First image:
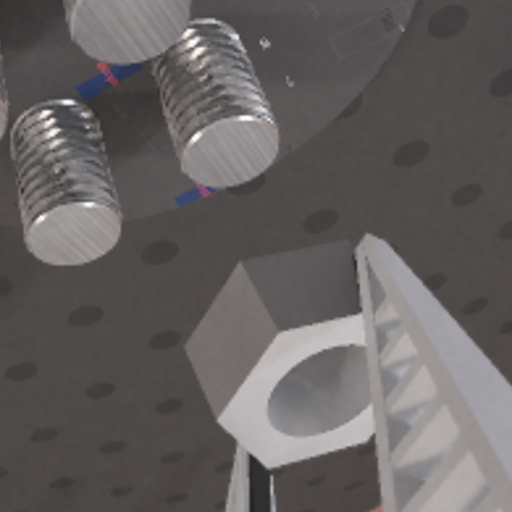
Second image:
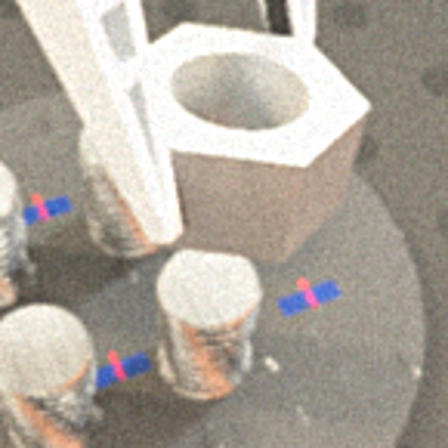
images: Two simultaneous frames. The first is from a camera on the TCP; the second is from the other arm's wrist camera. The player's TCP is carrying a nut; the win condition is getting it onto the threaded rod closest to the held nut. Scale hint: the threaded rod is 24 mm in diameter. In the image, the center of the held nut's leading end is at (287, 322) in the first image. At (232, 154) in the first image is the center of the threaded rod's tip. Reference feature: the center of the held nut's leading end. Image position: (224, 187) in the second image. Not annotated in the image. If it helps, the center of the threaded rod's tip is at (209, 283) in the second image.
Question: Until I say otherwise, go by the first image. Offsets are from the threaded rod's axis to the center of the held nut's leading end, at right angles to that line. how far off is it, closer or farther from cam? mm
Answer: farther, 6.5 mm
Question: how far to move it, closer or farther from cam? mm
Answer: closer, 6.5 mm
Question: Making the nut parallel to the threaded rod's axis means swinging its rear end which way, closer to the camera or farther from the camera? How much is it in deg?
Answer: Farther, 12°
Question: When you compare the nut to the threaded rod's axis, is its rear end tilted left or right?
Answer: Right
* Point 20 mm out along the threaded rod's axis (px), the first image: (256, 222)
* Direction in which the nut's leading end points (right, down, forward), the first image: [-0.38, -0.66, 0.65]
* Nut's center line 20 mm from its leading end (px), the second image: (239, 91)
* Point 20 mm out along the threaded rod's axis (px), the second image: (214, 230)
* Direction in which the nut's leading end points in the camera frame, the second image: [-0.08, 0.63, 0.77]
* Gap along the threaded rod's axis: 41.6 mm
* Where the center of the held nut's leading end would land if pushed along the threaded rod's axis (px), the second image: (212, 308)
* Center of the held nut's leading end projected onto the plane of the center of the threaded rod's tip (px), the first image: (234, 173)
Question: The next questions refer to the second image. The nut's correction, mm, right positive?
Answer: -1.2 mm
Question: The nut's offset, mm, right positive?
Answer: 1.2 mm
